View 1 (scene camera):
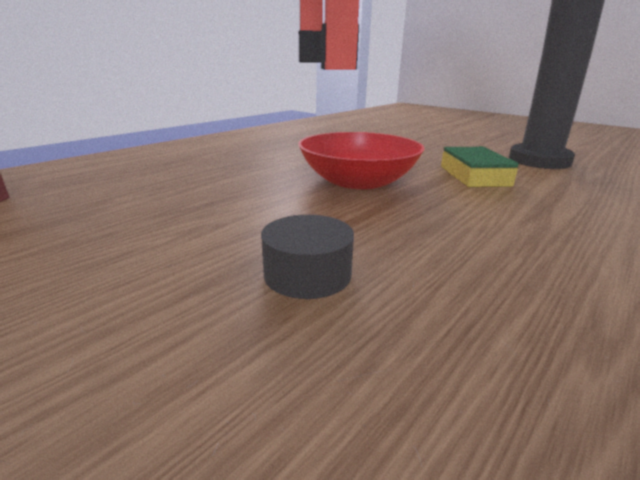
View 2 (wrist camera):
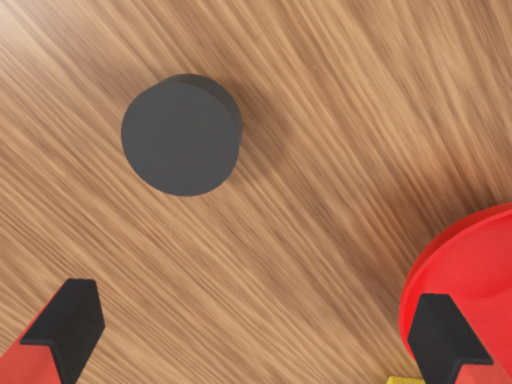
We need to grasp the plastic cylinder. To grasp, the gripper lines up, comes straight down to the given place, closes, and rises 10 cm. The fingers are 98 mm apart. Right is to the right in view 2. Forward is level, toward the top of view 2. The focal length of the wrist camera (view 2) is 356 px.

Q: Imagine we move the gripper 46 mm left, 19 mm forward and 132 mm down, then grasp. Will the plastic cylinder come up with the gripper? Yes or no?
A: Yes

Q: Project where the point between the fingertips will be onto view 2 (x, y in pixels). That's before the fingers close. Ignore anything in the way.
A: [188, 131]

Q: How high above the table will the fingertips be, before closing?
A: 12 mm

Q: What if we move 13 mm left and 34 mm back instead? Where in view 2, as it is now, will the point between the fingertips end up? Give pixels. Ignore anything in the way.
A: [219, 382]

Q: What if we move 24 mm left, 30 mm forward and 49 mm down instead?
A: [201, 164]

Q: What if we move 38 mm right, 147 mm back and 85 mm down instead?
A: [313, 381]

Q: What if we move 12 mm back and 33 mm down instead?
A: [258, 274]
